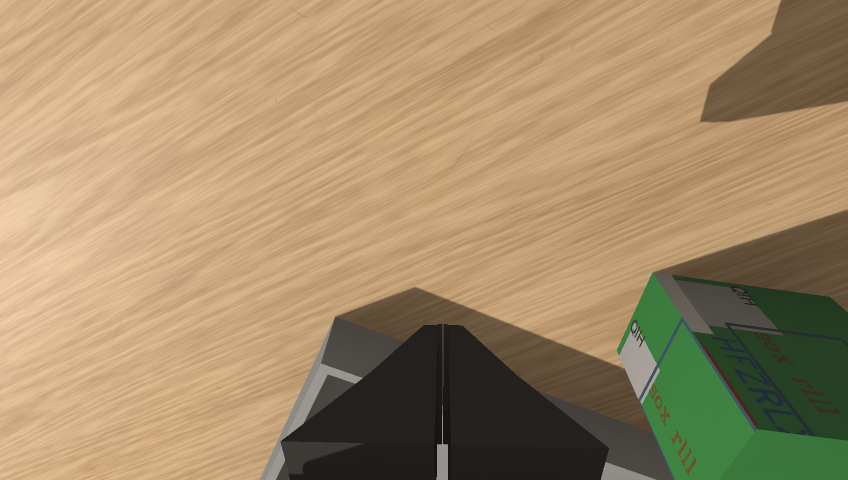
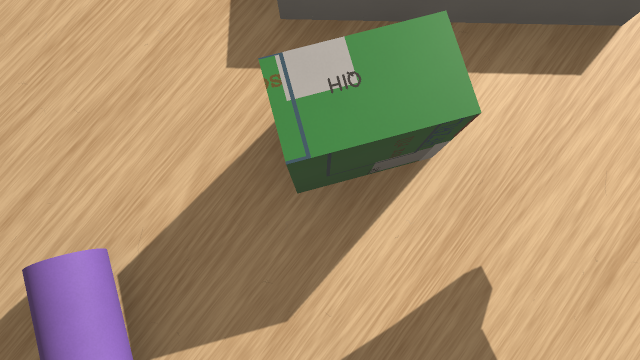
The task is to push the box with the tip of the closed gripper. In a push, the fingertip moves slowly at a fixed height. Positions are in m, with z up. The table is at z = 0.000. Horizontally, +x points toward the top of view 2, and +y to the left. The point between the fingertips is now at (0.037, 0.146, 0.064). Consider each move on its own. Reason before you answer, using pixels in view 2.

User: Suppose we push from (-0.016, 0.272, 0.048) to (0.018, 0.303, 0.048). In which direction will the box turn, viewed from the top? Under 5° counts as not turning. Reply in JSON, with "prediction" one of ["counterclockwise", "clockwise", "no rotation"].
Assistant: Center of mass: (360, 116)
Path: (349, 234) to (268, 148)
Looking along the push, its line passes 0.039 m left of the center of mass.
Pushing on the left turns it clockwise.
Answer: {"prediction": "clockwise"}

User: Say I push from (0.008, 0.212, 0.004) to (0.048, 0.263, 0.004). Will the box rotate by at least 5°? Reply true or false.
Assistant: Center of mass: (360, 116)
Path: (467, 190) to (359, 110)
Looking along the push, its line passes 0.012 m right of the center of mass.
Pushing on the right turns it counterclockwise.
Answer: true

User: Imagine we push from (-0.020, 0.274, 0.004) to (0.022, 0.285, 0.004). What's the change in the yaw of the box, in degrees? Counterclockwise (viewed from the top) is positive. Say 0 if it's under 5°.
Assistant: Center of mass: (360, 116)
Path: (339, 249) to (315, 161)
Looking along the push, its line passes 0.022 m left of the center of mass.
Pushing on the left turns it clockwise.
Answer: -13

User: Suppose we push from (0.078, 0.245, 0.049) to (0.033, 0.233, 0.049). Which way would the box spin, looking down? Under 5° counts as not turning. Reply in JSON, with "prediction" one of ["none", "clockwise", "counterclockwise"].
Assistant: Center of mass: (360, 116)
Path: (411, 4) to (446, 110)
Looking along the push, its line passes 0.031 m left of the center of mass.
Pushing on the left turns it clockwise.
Answer: {"prediction": "clockwise"}
